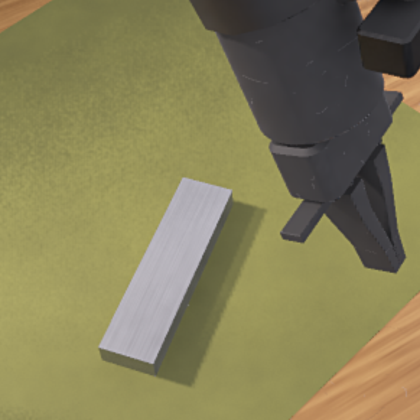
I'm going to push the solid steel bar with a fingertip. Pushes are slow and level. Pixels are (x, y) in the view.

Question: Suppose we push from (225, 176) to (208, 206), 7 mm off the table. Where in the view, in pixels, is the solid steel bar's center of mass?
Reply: (170, 271)

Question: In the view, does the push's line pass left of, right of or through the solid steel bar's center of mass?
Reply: Through it

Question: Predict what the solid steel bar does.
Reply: It slides along with almost no turn.
